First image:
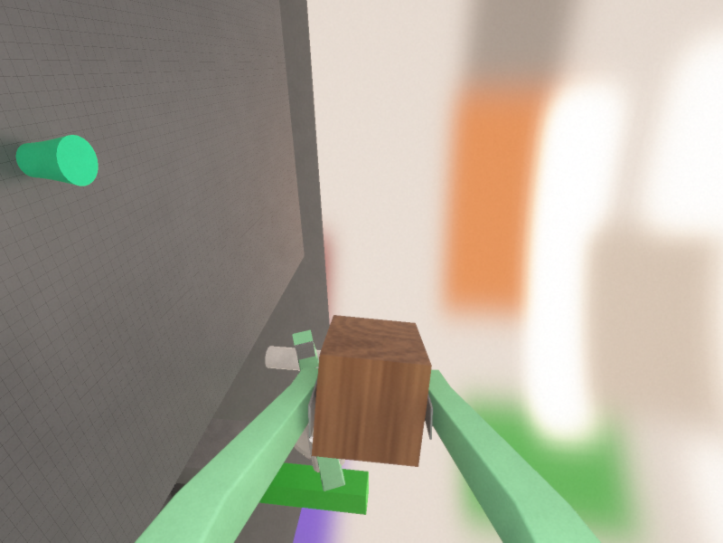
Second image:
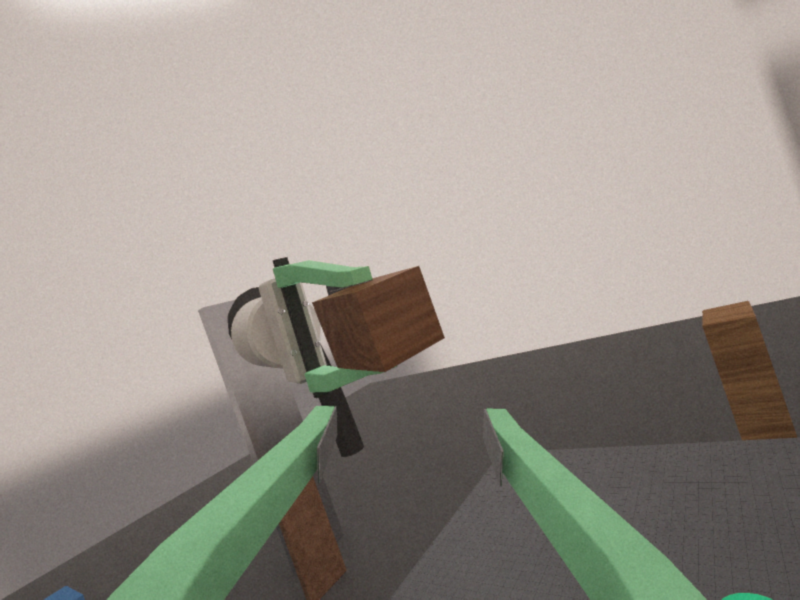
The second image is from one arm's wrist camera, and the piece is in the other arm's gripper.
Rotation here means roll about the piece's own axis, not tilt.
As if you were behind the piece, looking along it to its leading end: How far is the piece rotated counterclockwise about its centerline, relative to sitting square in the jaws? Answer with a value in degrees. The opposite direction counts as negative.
-5
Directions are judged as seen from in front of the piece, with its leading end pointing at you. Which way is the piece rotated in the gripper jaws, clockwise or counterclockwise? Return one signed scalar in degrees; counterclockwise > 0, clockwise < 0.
5
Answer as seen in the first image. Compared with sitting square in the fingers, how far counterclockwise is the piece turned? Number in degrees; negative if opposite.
-5
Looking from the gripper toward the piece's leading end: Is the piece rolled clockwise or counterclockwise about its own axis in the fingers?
clockwise
